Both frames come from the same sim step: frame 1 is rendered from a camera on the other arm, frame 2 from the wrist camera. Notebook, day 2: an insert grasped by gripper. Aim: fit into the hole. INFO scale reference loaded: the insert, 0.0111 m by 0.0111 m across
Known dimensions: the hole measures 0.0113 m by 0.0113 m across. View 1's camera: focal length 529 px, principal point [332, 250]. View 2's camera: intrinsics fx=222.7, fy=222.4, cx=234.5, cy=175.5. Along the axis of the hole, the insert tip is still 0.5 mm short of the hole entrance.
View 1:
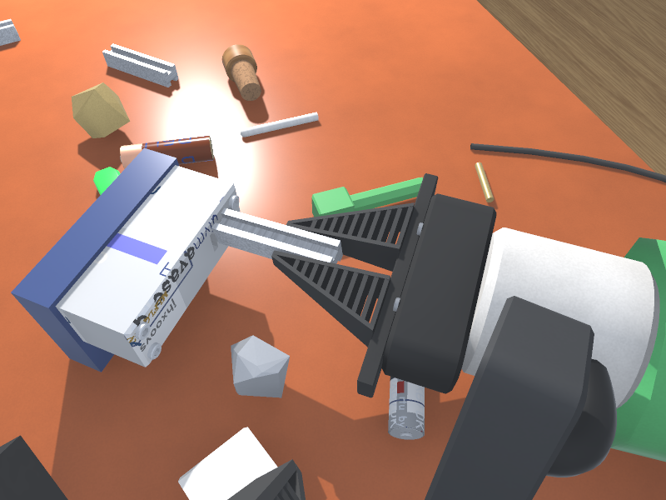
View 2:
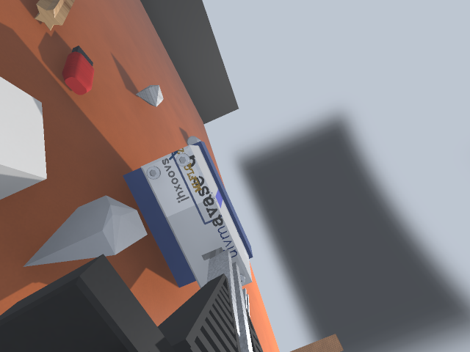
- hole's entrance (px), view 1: [218, 234]
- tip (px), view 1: [221, 225]
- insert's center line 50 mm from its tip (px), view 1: [329, 257]
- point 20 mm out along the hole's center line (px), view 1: [260, 248]
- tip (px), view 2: [223, 263]
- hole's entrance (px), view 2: [216, 260]
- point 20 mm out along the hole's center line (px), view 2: [212, 283]
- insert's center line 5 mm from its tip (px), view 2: [224, 267]
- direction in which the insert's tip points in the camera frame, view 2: [-0.07, -0.09, 0.99]
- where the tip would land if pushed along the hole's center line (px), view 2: [223, 262]
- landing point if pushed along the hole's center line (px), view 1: [220, 225]
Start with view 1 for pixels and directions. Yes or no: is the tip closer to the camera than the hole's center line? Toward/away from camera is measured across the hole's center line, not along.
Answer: yes
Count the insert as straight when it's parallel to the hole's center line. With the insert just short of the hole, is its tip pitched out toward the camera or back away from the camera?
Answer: Back away from the camera
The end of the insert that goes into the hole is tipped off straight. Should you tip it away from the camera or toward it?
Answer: toward
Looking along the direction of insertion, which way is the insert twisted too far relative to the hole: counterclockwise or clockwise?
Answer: counterclockwise
